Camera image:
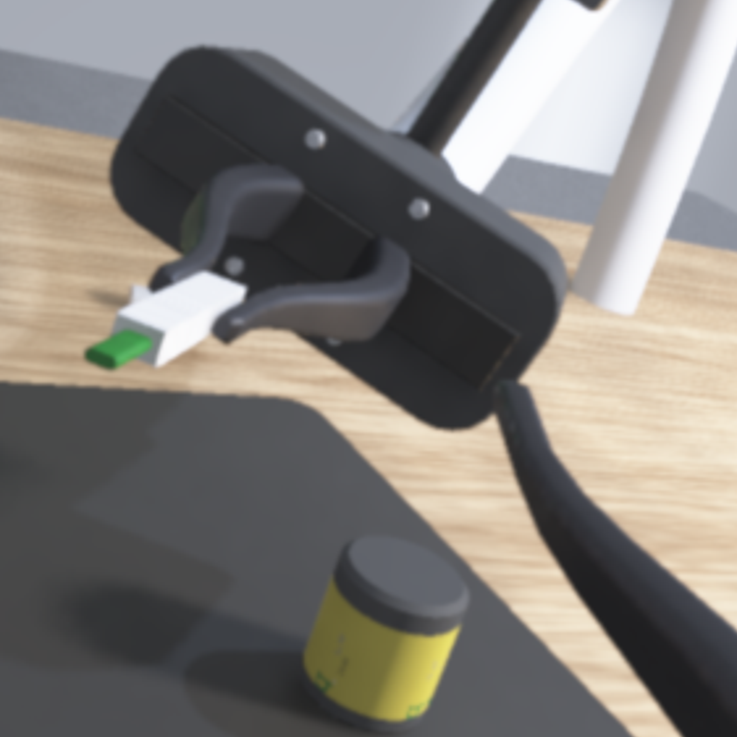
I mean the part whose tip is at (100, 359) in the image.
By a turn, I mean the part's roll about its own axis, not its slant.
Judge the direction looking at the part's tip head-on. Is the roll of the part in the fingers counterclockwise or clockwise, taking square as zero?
counterclockwise
